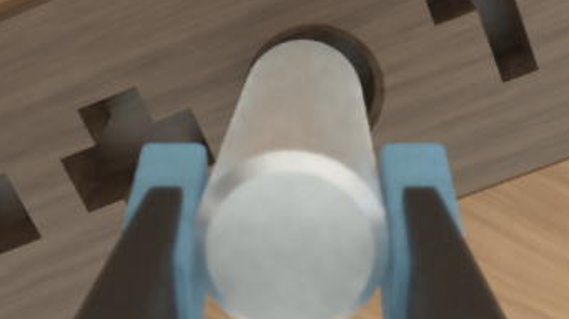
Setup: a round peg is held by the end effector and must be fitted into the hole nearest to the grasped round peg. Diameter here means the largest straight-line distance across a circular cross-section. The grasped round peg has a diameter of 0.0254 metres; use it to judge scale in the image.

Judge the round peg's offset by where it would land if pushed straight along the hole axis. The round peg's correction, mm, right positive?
2 mm
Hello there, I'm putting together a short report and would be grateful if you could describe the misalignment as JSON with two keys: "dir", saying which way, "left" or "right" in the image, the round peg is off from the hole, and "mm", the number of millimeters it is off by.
{"dir": "left", "mm": 2}
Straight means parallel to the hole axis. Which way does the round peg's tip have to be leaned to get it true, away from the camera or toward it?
Toward
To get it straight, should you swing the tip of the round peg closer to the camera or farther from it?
closer
